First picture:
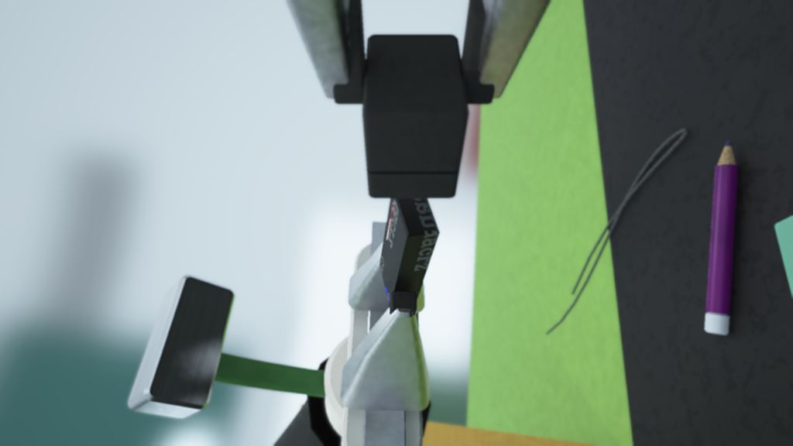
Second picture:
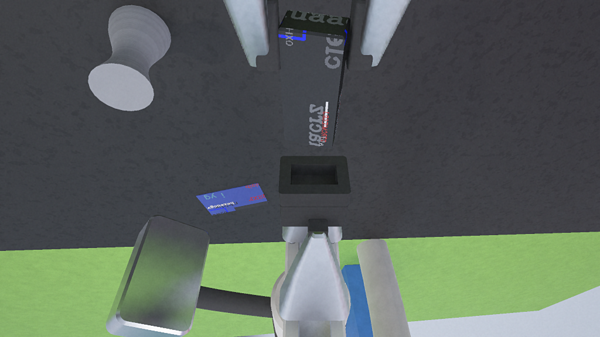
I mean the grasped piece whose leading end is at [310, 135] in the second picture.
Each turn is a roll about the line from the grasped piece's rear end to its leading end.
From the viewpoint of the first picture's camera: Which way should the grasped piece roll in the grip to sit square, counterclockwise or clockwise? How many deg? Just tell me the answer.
14 deg clockwise
